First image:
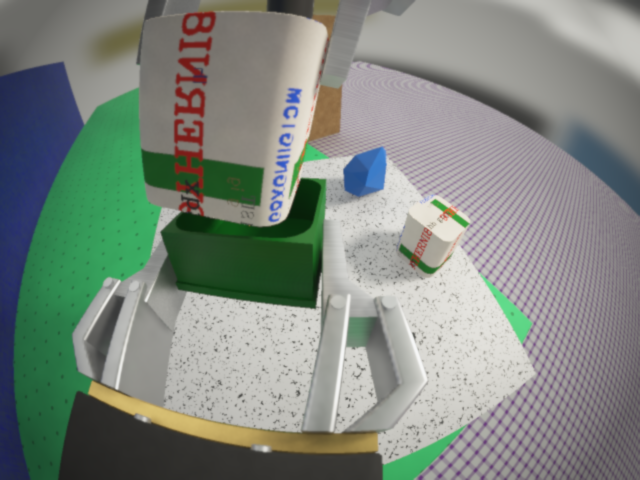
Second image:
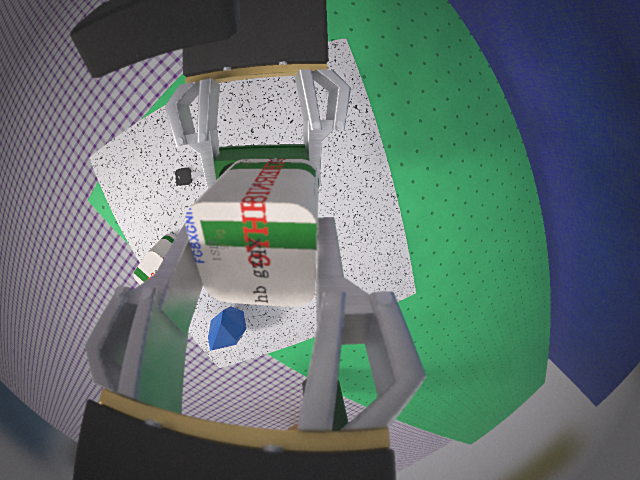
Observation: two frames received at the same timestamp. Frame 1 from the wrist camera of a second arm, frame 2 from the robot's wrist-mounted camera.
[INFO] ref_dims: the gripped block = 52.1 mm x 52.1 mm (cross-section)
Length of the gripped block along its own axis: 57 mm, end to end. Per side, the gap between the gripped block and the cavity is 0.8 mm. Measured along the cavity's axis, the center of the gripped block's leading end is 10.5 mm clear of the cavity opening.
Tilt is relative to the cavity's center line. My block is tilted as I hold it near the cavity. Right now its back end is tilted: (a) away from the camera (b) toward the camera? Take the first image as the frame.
b
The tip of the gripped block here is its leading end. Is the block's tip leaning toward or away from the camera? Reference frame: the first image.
It's leaning away from the camera.
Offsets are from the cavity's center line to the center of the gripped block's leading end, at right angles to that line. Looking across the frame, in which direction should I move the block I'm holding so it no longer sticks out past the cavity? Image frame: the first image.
To the right.
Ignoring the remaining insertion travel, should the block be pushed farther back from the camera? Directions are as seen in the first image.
Yes.
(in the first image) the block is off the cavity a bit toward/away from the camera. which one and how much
toward, 2.0 mm
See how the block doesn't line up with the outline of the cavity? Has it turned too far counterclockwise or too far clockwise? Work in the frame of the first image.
counterclockwise
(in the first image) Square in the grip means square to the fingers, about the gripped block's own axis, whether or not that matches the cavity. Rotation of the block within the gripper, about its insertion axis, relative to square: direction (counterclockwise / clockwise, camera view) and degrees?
clockwise, 4°
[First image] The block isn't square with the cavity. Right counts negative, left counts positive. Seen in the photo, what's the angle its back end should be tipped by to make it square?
9°
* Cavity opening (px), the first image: (253, 199)
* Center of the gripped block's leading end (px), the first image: (229, 180)
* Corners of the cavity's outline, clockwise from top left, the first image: (164, 229), (222, 176), (323, 179), (308, 240)
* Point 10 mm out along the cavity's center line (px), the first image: (251, 177)
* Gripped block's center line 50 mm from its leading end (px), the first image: (243, 46)
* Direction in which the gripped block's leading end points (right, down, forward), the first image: [-0.21, 0.78, 0.59]
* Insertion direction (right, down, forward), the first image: [-0.03, 0.83, 0.56]
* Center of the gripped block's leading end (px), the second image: (274, 201)
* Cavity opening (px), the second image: (262, 201)
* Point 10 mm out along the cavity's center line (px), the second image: (262, 209)
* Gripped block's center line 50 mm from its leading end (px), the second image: (255, 251)
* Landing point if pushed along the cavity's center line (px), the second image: (273, 193)
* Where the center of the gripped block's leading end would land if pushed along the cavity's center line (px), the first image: (233, 204)
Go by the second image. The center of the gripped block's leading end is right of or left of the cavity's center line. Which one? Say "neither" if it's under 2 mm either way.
Right
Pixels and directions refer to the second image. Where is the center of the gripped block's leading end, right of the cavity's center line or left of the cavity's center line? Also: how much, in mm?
Right, 6.9 mm
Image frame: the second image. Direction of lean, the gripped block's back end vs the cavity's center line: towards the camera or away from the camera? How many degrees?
Towards, 2°
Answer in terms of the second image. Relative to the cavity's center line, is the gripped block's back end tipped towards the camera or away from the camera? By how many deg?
Towards, 2°
